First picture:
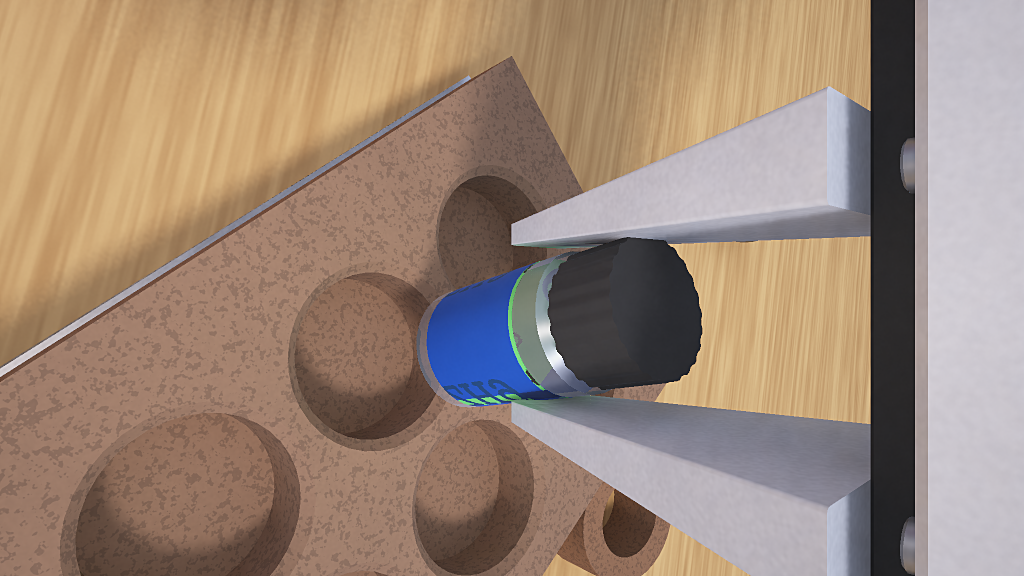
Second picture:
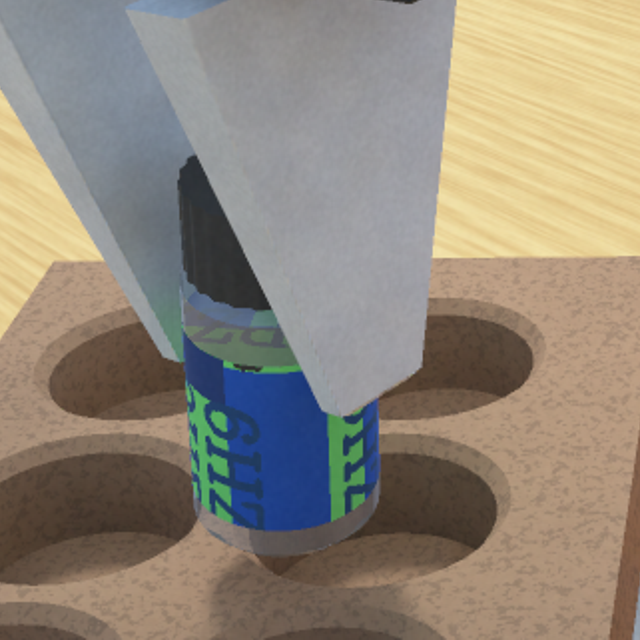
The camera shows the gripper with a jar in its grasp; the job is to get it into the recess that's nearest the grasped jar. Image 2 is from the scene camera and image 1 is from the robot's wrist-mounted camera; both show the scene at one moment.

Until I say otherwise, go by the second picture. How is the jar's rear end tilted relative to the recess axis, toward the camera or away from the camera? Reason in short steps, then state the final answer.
Leading end at [287, 507]
20 mm back along its center line: [282, 378]
If it were straight, that would be at [271, 371]
The difference has a component of 7.9 px toward the camera
At about 3.85 px/mm, that's 7.9 / 3.85 = 2.1 mm
Its rear end leans asin(2.1 / 20) = 6° that way, so its leading end points away from the camera
So: toward

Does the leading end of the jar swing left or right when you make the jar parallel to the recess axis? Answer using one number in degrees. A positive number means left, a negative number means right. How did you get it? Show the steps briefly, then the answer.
Leading end at [287, 507]
20 mm back along its center line: [282, 378]
If it were straight, that would be at [271, 371]
The difference has a component of 10.0 px right
At about 8.05 px/mm, that's 10.0 / 8.05 = 1.2 mm
Its rear end leans asin(1.2 / 20) = 3° that way, so its leading end points left
So: -3

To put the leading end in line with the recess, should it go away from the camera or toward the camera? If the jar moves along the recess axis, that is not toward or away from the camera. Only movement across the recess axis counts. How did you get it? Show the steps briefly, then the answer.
The second picture: leading end at [287, 507], recess at [372, 506]
The first picture: leading end at [460, 349], recess at [381, 354]
Let g be the gap along the axis, d the offset away from the second picture's camera, and s the offset to the right in the second picture
s ≈ -11.0 mm
In the second picture it looks 1.2 mm out along the axis: 0.85 g + 0.53 d + 0.01 s = 1.2
In the first picture it looks -1.0 mm across the axis (down is positive): 0.82 d - 0.58 s = -1.0
Solving: g = 7.2 mm, d = -9.0 mm
So: away
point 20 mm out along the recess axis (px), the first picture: [437, 354]
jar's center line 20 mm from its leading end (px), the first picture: [525, 335]
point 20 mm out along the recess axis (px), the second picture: [358, 375]
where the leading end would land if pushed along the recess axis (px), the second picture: [293, 554]
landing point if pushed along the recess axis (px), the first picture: [440, 349]

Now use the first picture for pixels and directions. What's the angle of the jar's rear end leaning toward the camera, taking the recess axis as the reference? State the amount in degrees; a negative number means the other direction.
-1

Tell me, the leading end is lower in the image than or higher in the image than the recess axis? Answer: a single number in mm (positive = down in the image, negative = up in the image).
-0.9

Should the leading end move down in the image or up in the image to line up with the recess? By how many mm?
0.9 mm down
